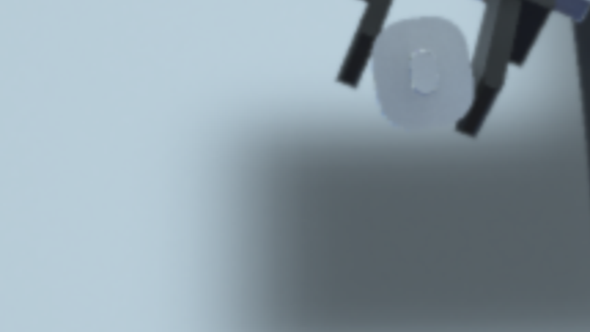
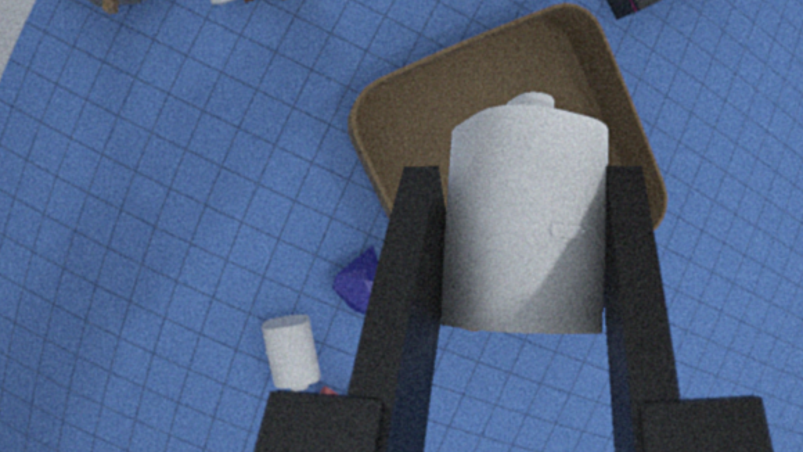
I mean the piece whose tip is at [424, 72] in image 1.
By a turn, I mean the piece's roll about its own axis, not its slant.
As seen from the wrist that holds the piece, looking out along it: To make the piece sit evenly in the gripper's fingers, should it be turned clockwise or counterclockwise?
Counterclockwise

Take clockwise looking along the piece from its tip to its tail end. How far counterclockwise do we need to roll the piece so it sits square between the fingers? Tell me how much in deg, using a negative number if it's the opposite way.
-31.2

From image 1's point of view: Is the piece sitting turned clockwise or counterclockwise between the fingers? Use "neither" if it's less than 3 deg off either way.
Counterclockwise
